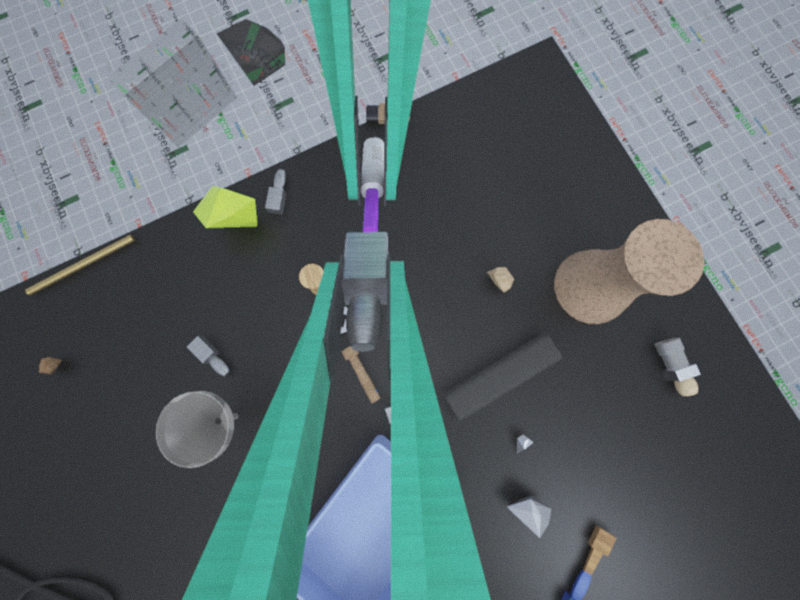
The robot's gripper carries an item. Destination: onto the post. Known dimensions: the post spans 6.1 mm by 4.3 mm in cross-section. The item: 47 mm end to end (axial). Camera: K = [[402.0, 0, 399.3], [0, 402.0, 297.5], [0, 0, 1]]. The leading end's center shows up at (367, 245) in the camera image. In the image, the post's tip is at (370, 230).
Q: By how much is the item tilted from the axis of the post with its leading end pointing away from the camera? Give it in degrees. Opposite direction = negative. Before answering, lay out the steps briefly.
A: If it were straight, the item would be seen about 41° from end-on
It's seen about 41° from end-on
Its tail end leans 41 - 41 = 0°
Final answer: 0
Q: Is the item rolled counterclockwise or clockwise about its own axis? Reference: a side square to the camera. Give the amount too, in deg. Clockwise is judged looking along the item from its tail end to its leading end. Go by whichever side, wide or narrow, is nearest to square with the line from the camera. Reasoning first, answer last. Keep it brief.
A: Across its leading end, its midline runs from (347, 246) to (388, 245)
Square to the camera, that would run from (347, 244) to (388, 246)
So it's rolled about 6° counterclockwise
Final answer: Counterclockwise, 6°
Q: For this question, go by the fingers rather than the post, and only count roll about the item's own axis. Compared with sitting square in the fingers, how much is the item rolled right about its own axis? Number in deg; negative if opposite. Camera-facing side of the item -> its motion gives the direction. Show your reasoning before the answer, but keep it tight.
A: Across its leading end, its midline runs from (347, 246) to (388, 245)
Square in the fingers, that would run from (347, 246) to (388, 245)
So it's rolled about 0°
Final answer: 0
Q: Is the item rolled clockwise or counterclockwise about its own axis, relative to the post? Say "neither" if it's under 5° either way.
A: neither
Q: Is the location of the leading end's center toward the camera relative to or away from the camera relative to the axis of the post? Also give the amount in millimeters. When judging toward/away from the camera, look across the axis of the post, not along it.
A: Toward, 7.5 mm
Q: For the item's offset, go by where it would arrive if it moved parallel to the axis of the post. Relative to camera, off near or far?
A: Near
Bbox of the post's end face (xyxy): [363, 226, 377, 234]
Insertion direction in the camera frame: [-0.02, -0.75, 0.66]
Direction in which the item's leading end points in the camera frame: [-0.02, -0.75, 0.66]
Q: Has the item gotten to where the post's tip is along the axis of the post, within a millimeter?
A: No
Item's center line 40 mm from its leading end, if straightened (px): (363, 329)
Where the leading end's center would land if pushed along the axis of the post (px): (369, 216)
